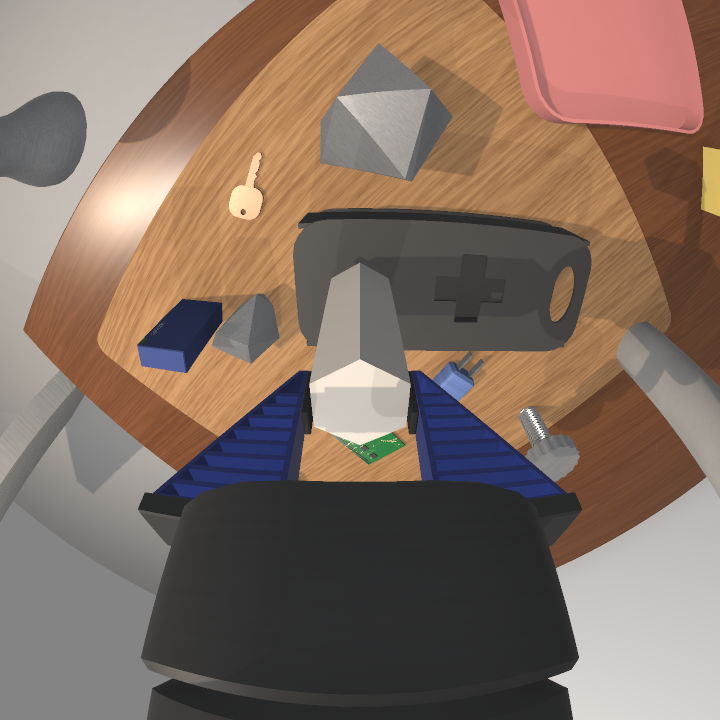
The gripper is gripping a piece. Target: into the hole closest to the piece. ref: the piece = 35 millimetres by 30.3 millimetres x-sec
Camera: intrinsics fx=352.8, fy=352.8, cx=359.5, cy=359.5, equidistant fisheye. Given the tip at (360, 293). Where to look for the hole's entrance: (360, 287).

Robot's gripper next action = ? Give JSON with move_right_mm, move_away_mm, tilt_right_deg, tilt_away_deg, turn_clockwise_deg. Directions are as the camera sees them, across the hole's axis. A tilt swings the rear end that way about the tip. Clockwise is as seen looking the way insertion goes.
{"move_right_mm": 0.3, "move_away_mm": -0.1, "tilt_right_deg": 0, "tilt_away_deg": 0, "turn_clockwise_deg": 0}
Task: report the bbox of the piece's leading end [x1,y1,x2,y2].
[331, 264, 388, 320]
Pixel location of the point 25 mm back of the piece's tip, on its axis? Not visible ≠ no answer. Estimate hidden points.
(360, 313)
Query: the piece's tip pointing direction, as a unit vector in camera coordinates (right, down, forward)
[0.00, -0.54, 0.84]
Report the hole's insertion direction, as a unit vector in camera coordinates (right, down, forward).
[0.00, -0.54, 0.84]
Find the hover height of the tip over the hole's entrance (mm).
9.0 mm
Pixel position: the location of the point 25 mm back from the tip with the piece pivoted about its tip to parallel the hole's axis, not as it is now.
(360, 313)
